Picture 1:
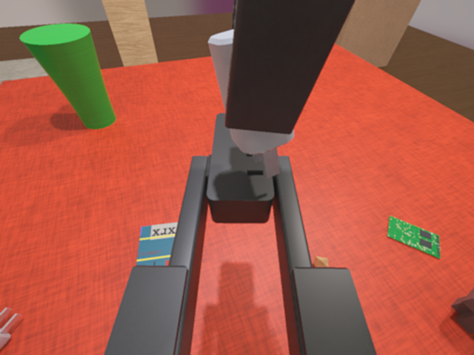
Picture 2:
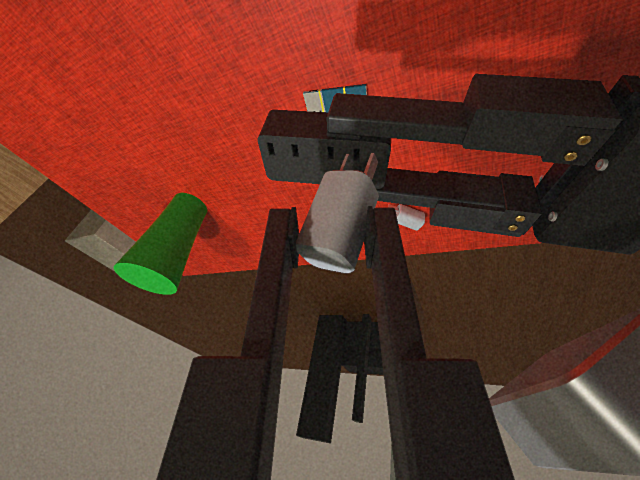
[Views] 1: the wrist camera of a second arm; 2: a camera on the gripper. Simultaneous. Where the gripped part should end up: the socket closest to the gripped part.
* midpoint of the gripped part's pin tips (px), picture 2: [362, 157]
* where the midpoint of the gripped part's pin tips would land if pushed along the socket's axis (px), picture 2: [363, 147]
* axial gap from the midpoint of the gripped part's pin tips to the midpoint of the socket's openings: 6.9 mm
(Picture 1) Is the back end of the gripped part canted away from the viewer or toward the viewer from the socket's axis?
away
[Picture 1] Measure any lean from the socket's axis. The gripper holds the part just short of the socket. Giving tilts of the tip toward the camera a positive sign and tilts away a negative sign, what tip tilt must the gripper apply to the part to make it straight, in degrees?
-10°
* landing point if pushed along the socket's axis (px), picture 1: [265, 177]
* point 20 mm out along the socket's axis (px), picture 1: [256, 131]
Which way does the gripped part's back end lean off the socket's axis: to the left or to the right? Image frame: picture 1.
left
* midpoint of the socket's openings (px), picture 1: [254, 163]
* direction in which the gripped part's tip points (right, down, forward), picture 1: [0.20, 0.77, 0.61]
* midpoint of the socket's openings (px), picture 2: [343, 154]
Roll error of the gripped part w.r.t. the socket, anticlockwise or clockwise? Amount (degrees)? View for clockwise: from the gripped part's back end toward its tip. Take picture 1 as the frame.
22 deg anticlockwise
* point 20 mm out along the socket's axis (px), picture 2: [338, 183]
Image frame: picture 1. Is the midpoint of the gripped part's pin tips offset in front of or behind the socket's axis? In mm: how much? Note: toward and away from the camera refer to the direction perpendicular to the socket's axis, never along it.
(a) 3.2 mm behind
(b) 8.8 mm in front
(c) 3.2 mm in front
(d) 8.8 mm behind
b
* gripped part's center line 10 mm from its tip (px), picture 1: [263, 149]
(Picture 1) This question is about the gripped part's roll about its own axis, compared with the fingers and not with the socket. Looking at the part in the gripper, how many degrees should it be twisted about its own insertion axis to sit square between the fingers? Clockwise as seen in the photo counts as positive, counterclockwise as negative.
25°
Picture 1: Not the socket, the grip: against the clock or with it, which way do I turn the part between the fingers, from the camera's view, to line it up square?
with
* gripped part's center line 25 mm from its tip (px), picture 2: [345, 202]
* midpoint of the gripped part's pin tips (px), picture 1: [266, 168]
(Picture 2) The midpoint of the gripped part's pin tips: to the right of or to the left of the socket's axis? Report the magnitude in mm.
9.2 mm right
